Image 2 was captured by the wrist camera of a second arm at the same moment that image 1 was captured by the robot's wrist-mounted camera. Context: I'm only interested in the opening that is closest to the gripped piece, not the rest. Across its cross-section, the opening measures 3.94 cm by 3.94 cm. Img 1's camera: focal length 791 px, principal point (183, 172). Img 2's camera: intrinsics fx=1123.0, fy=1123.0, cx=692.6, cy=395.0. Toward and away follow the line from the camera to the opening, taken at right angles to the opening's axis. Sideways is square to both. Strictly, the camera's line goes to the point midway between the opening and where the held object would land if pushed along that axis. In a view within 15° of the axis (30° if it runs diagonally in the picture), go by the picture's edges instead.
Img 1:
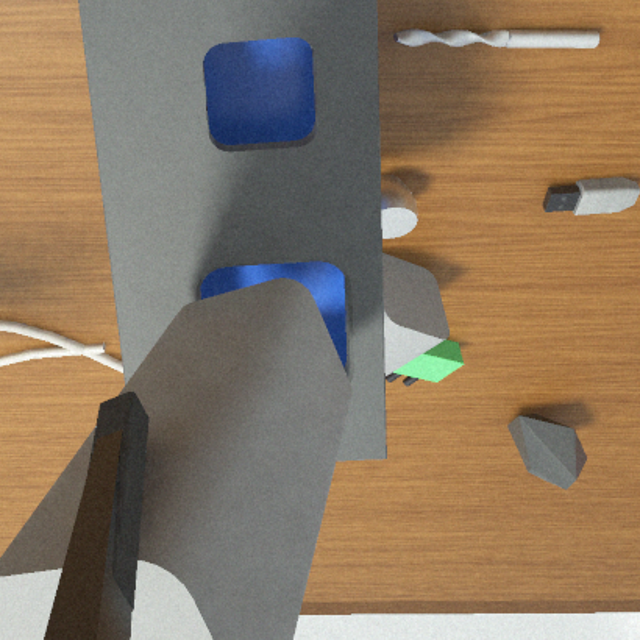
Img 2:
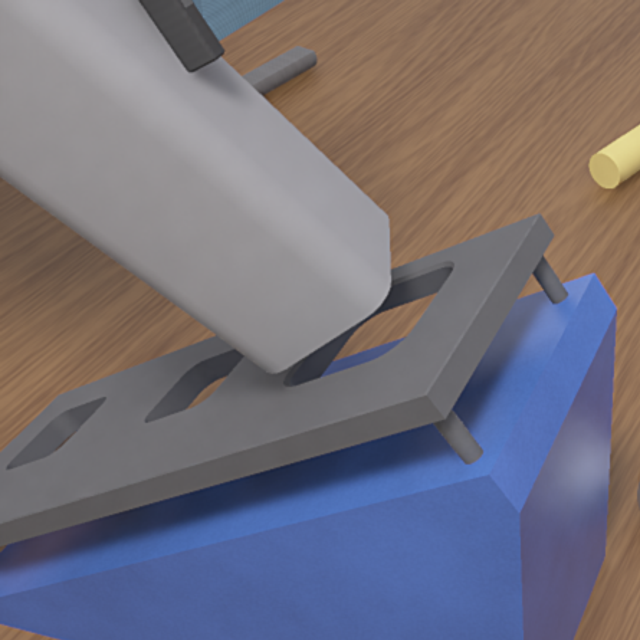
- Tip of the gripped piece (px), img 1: (261, 357)
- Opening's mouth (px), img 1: (275, 333)
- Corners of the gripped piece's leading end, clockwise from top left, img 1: (166, 309), (302, 271), (361, 408), (224, 435)
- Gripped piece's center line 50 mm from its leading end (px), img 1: (202, 485)
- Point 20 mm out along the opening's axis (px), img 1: (280, 371)
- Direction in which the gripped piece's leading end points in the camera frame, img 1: [0.32, -0.30, 0.90]
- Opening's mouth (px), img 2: (369, 322)
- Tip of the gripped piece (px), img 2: (327, 290)
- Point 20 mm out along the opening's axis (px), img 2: (319, 258)
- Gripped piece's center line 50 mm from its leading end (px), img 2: (157, 148)
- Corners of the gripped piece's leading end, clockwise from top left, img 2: (271, 281), (388, 203), (391, 301), (262, 384)
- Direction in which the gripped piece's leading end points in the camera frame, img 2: [0.49, 0.54, 0.69]
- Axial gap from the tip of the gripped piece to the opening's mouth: 13.4 mm
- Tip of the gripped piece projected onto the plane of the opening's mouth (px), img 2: (361, 333)
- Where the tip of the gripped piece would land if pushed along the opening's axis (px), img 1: (259, 332)
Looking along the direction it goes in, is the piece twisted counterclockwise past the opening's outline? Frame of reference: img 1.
Yes.
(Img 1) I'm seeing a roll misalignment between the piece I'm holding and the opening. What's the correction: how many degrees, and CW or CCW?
20° CW
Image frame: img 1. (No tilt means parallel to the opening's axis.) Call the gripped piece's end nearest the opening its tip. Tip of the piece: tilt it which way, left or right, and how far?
16° to the left
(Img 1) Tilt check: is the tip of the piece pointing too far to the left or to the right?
right
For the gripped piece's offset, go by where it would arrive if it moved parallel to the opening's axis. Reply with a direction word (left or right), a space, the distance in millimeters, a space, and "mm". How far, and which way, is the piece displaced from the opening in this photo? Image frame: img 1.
left 4.4 mm
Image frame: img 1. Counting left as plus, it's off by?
4.4 mm
